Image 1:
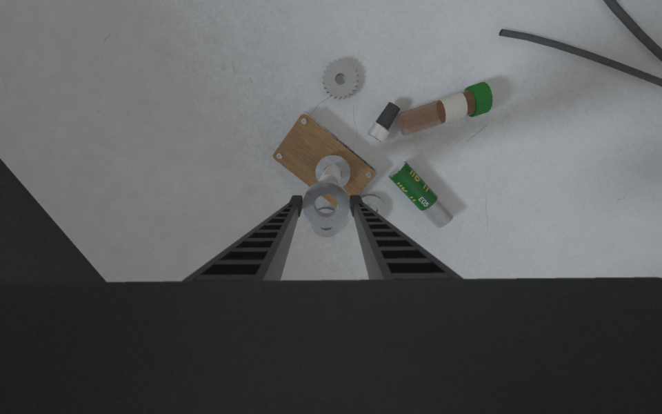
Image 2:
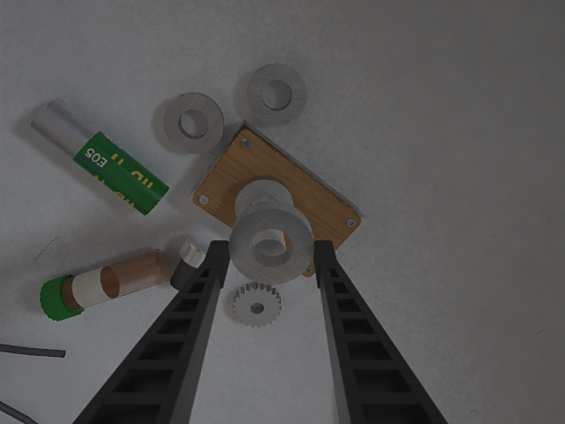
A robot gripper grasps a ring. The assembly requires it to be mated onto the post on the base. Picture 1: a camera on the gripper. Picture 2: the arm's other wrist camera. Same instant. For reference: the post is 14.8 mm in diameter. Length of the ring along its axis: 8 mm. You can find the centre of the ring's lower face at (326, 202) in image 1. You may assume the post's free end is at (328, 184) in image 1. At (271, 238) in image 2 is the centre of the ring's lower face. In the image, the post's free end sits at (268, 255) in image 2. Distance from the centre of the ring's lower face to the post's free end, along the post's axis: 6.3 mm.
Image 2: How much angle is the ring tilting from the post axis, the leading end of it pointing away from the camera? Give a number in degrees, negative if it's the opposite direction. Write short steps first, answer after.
Leading end at (271, 238)
10 mm back along its center line: (271, 250)
If it were straight, that would be at (273, 250)
The difference has a component of 0.4 px toward the camera
At about 2.43 px/mm, that's 0.4 / 2.43 = 0.2 mm
Its tail end leans asin(0.2 / 10) = 1° that way, so its leading end points away from the camera
Answer: 1
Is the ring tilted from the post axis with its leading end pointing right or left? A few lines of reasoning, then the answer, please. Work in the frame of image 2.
Leading end at (271, 238)
10 mm back along its center line: (271, 250)
If it were straight, that would be at (273, 250)
The difference has a component of 2.1 px left
At about 2.76 px/mm, that's 2.1 / 2.76 = 0.8 mm
Its tail end leans asin(0.8 / 10) = 5° that way, so its leading end points right
Answer: right
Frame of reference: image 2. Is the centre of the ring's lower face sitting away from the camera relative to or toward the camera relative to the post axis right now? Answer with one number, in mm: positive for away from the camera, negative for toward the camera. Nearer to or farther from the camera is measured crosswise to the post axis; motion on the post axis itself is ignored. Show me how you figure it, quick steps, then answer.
Image 2: leading end at (271, 238), post at (268, 255)
Image 1: leading end at (326, 202), post at (328, 184)
Let g be the gap along the axis, d the offset away from image 2's camera, and s the offset to the right in image 2
s ≈ 1.9 mm
In image 2 it looks -6.4 mm out along the axis: 0.49 g + 0.87 d - 0.01 s = -6.4
In image 1 it looks 11.8 mm out along the axis: 0.22 g - 0.89 d + 0.41 s = 11.8
Solving: g = 6.2 mm, d = -10.8 mm
Answer: -10.8
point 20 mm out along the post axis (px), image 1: (326, 191)
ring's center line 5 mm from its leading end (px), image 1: (326, 204)
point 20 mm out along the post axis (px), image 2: (271, 282)
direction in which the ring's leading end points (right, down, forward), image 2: [0.00, -0.38, 0.92]
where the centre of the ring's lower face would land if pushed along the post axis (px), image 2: (271, 231)
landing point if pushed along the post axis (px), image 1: (327, 199)
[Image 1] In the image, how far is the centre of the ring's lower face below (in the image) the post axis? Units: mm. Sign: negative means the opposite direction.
11.0
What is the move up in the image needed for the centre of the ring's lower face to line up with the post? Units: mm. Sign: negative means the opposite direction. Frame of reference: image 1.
11.0
